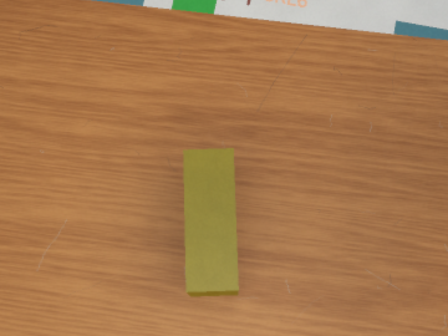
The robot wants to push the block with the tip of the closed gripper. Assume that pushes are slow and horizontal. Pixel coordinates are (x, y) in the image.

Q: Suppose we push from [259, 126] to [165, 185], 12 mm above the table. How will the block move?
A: It slides, and turns counterclockwise by about 45° (seen from above).
